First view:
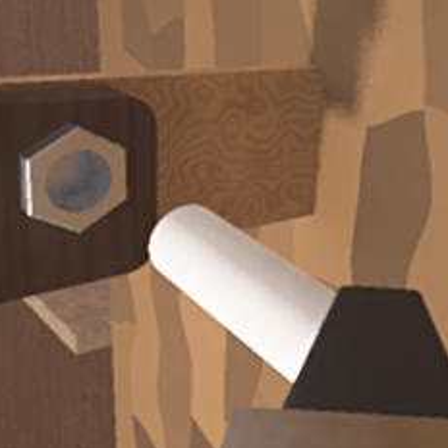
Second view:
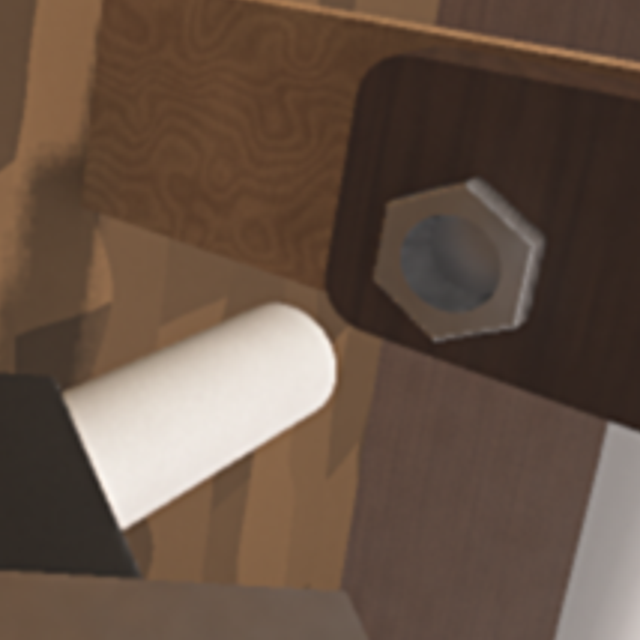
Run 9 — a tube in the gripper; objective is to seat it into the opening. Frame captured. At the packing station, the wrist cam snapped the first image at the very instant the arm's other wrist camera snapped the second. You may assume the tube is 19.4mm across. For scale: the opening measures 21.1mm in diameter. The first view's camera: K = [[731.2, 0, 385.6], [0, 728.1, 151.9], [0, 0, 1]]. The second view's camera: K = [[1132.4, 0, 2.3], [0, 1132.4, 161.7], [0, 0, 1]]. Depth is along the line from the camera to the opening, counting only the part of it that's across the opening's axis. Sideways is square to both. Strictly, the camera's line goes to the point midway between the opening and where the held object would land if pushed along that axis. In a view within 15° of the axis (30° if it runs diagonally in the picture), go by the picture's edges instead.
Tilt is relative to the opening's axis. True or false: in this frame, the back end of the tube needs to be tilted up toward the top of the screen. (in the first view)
True
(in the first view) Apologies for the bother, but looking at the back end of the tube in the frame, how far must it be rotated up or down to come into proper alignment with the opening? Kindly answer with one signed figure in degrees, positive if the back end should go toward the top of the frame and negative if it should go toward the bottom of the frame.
+2°
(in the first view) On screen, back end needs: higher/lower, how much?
Higher, 2°
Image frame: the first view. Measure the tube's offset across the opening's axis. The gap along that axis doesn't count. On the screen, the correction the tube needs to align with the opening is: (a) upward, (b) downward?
(b) downward
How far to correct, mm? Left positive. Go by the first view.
2.8 mm
